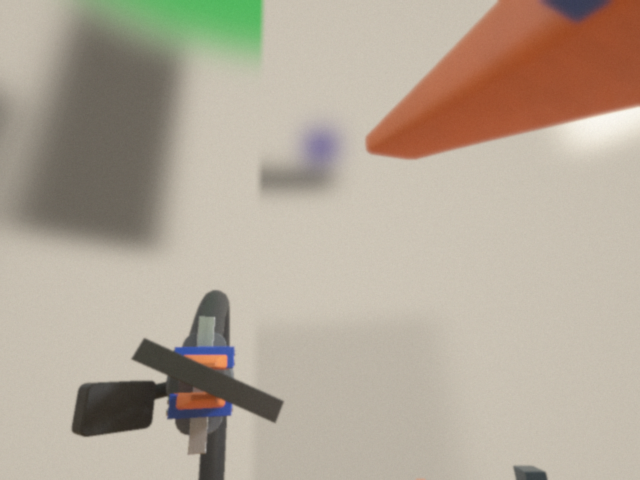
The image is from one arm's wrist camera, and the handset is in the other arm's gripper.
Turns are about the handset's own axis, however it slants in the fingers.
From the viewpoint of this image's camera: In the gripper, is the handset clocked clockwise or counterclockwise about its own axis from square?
Clockwise
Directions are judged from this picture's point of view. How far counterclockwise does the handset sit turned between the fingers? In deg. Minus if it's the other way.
-24
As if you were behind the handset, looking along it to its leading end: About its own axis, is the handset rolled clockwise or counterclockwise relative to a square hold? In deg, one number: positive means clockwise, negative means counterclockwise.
-24
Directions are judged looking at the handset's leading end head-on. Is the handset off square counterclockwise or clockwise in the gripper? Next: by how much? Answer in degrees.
Clockwise, 24°
